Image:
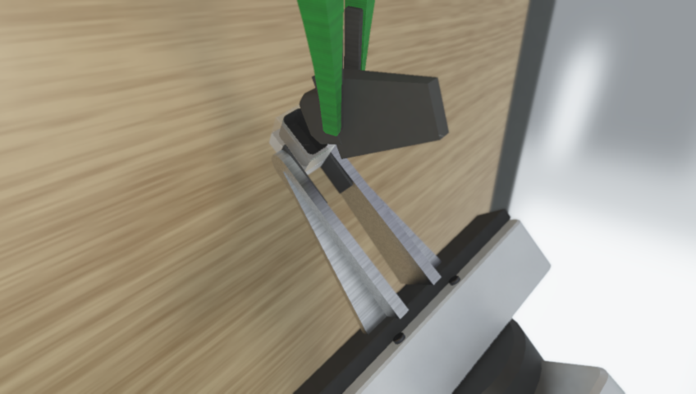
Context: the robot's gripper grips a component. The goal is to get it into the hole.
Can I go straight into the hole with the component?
No. Swing the component's rear end 30.9° to the left and 11.6° away from the viewer, pivoting on its tip. Then slide it straight in.
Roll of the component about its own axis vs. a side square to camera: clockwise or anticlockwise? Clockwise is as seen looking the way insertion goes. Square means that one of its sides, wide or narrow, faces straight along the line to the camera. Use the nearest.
Anticlockwise
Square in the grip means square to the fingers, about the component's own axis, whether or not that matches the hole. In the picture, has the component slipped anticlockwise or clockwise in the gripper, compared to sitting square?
clockwise
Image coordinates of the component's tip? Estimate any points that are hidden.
(312,116)
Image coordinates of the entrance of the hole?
(306,131)
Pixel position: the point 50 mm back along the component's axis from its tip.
(434,109)
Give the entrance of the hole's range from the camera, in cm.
13.6 cm
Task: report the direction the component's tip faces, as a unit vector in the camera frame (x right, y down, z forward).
[-0.66, -0.14, 0.74]
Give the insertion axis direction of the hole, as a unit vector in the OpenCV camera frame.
[-0.31, 0.26, 0.91]
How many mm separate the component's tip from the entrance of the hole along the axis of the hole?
11.8 mm
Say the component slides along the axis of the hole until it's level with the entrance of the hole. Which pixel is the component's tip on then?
(306,130)
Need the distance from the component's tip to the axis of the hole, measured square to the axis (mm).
0.0 mm
